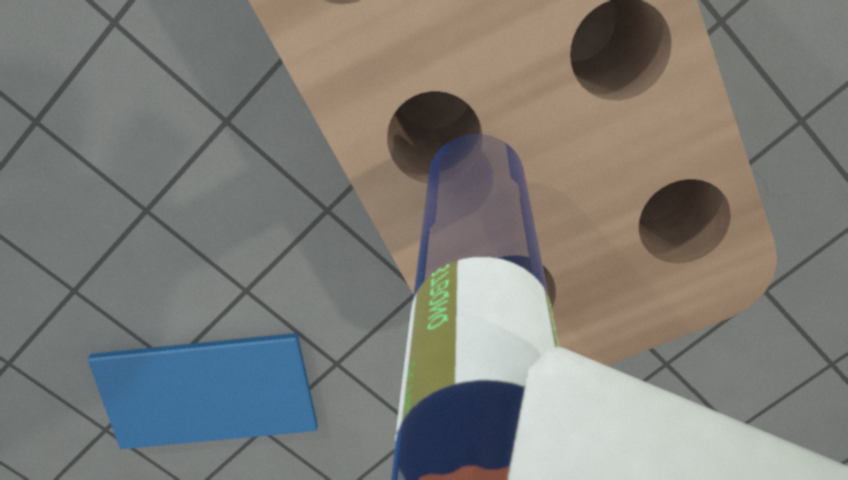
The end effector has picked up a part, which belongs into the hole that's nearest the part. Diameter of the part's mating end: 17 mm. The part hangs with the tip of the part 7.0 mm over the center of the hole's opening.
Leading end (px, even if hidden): (476, 177)
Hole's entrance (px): (434, 138)
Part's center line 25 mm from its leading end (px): (478, 243)
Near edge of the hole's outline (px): (428, 91)
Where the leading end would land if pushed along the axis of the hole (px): (473, 165)

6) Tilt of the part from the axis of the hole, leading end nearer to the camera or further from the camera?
Nearer

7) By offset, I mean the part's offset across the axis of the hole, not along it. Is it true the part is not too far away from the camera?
No

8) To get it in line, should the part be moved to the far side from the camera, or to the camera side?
To the camera side, 6.0 mm.
